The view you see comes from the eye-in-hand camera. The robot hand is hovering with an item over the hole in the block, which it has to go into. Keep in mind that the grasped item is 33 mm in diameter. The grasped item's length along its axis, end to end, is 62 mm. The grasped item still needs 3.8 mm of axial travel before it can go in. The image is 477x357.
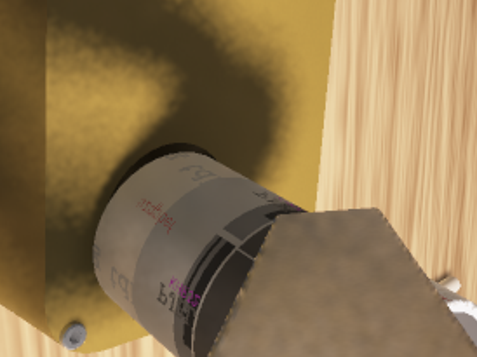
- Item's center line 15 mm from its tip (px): (215, 265)
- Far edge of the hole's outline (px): (222, 246)
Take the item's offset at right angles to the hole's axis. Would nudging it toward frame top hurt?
No
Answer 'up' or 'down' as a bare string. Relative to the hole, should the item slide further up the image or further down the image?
up
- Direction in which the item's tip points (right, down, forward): [-0.64, -0.35, 0.69]
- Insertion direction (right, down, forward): [-0.71, -0.22, 0.66]
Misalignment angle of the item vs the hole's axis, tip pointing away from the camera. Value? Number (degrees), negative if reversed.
1
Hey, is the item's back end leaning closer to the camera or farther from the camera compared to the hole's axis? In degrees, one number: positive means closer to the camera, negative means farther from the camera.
1
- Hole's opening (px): (170, 225)
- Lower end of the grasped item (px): (168, 232)
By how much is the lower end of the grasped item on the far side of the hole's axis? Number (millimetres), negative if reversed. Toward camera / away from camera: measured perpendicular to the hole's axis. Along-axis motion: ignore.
-3.3
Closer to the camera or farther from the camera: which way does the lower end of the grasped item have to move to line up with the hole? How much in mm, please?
3.3 mm farther
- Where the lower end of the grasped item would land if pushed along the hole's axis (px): (156, 227)
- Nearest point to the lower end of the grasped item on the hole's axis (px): (182, 230)
